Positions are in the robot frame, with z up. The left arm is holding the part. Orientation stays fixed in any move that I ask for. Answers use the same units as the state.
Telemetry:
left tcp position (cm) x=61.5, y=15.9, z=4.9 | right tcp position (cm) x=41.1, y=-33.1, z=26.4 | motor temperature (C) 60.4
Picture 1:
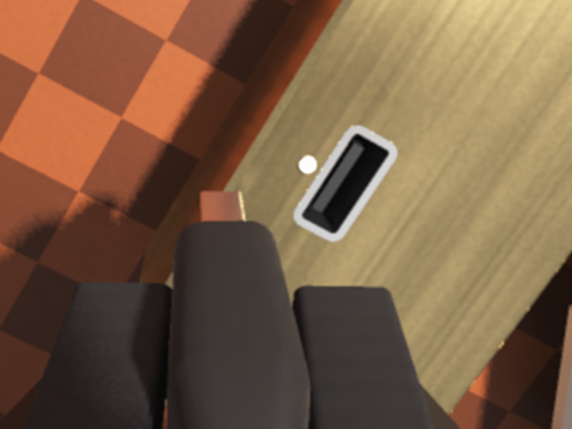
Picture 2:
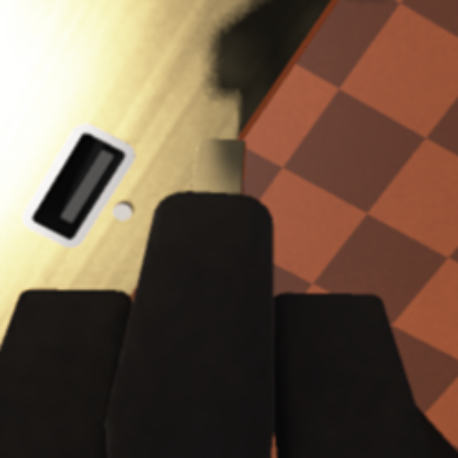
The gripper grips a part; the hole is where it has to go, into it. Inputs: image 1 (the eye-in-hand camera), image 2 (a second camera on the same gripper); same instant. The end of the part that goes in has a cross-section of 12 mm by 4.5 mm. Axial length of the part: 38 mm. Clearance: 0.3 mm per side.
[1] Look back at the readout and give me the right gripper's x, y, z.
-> x=41.1, y=-33.1, z=26.4
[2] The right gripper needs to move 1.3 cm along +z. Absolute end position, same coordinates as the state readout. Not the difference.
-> x=41.1, y=-33.1, z=27.7
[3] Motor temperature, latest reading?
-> 60.4 C
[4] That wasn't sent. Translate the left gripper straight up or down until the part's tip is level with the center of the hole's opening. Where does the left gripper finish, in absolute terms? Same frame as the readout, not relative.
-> x=61.5, y=15.9, z=4.3
